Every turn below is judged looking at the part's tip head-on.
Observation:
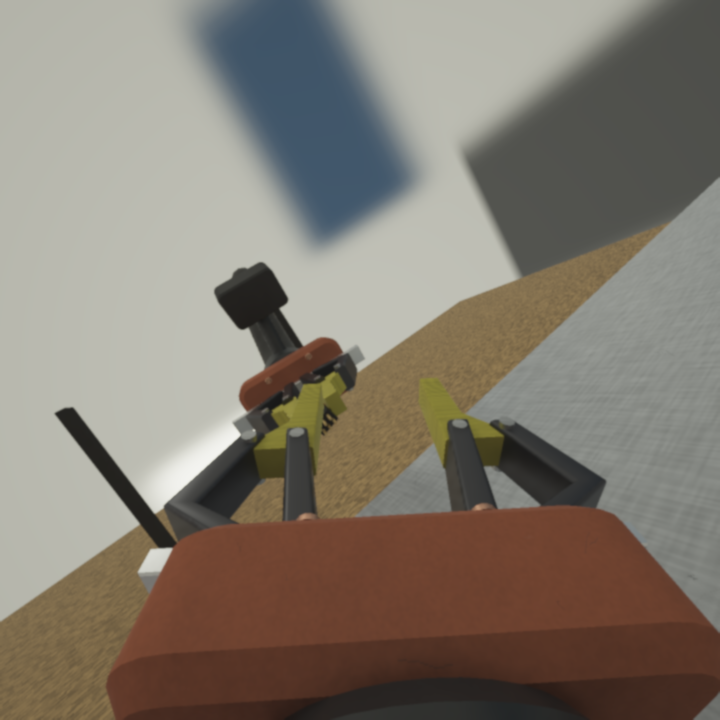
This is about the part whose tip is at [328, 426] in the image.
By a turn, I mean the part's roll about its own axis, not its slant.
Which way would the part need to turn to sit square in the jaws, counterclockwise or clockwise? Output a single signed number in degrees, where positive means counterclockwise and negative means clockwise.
-18.4
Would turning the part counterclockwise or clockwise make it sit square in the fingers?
Clockwise
